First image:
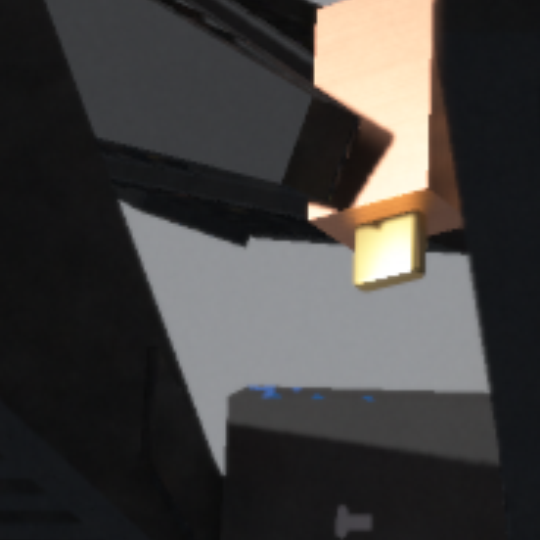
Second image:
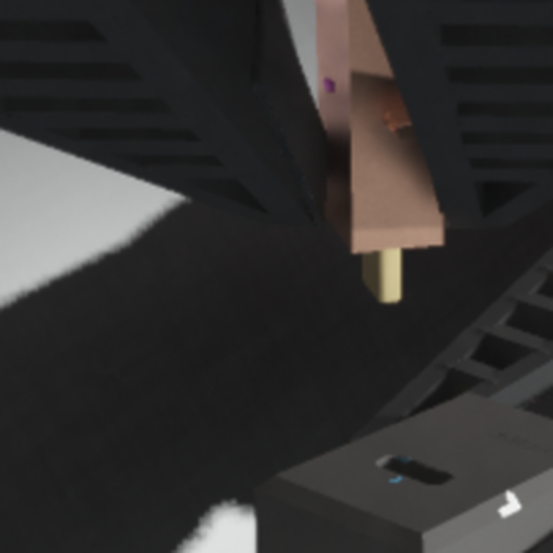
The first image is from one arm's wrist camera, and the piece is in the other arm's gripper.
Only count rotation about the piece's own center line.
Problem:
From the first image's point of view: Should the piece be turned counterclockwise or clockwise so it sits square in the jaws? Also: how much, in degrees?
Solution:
counterclockwise, 20.0°

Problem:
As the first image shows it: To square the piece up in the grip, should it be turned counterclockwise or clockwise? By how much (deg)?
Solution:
counterclockwise, 20.0°

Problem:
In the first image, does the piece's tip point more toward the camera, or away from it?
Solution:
toward
